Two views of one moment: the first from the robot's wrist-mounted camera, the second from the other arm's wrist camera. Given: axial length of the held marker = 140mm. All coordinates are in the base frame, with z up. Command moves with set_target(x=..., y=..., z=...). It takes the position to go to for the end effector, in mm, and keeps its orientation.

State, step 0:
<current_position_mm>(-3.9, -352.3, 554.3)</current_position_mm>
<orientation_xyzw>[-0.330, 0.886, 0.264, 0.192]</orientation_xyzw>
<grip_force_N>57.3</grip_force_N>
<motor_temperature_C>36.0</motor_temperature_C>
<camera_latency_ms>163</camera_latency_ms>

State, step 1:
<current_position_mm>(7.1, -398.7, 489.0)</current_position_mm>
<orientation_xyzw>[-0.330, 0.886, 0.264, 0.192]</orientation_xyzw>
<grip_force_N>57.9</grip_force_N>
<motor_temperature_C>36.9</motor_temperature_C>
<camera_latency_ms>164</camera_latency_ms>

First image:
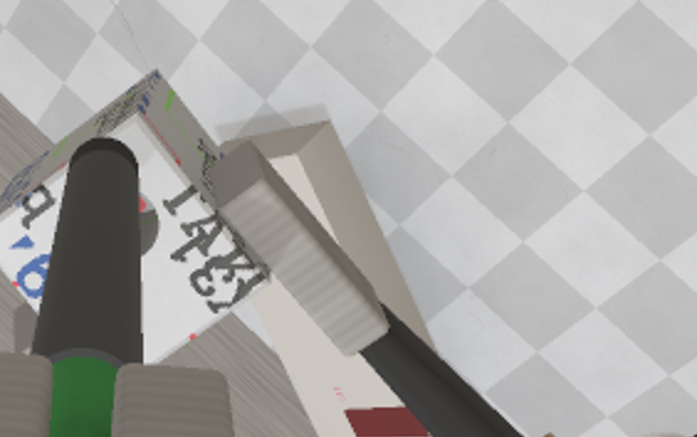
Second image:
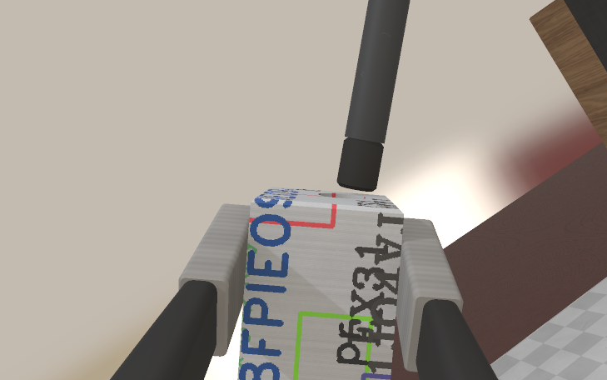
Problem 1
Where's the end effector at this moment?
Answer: (7.1, -398.7, 489.0)
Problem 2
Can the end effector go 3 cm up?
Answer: set_target(x=7.1, y=-398.7, z=519.0)
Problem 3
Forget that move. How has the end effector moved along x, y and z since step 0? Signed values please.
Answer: (11.0, -46.4, -65.3)
